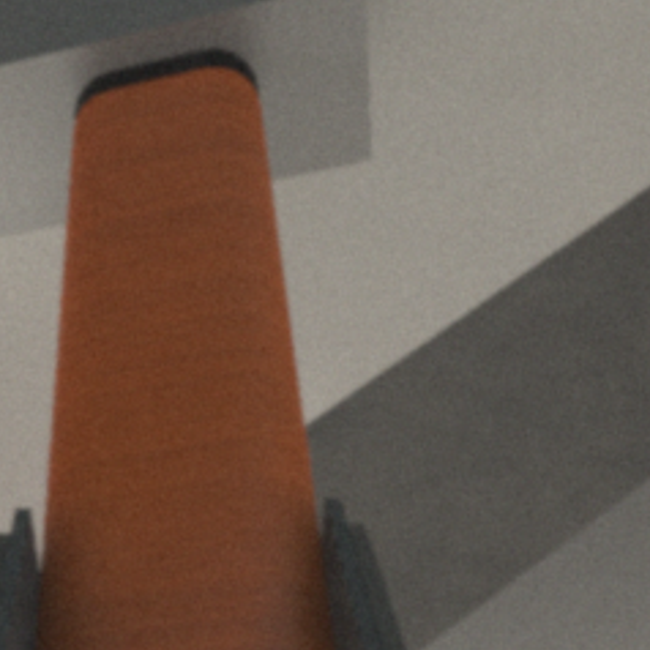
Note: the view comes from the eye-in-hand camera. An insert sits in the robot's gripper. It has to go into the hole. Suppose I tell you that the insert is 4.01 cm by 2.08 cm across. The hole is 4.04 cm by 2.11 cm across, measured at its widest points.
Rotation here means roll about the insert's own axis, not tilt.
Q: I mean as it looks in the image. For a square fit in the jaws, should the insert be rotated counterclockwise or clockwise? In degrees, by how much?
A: clockwise, 11°

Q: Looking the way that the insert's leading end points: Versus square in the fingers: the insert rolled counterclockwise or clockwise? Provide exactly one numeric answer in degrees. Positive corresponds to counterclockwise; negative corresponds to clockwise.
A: +11
